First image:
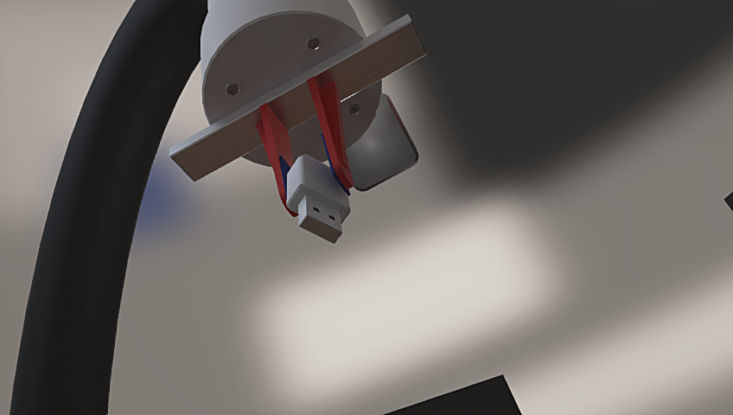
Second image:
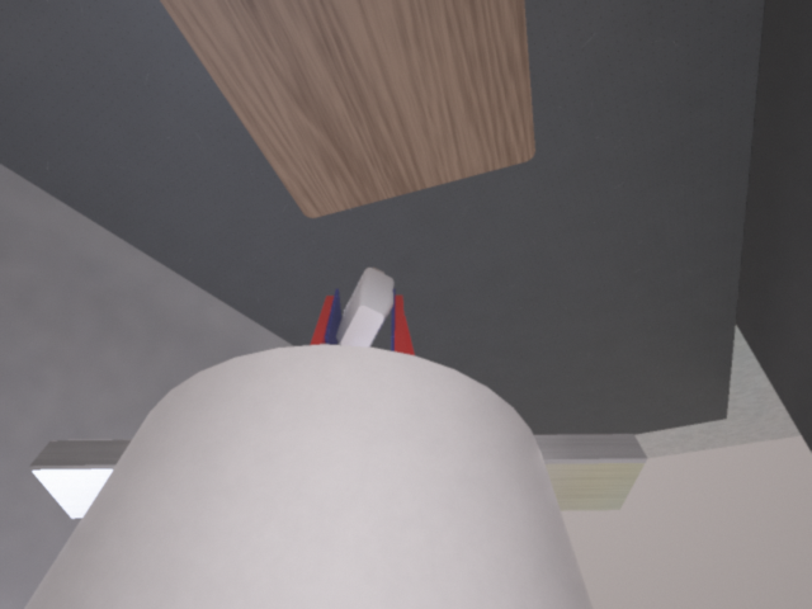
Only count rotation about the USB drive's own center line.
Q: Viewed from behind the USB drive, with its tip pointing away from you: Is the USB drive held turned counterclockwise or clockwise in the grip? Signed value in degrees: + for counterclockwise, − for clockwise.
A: -28
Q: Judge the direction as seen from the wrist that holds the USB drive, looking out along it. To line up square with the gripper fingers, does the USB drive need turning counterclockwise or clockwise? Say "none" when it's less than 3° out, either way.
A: Counterclockwise
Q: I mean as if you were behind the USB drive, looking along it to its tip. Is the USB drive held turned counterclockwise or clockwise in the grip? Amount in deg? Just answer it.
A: Clockwise, 28°
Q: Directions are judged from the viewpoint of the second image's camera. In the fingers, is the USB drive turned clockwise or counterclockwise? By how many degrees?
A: Clockwise, 28°
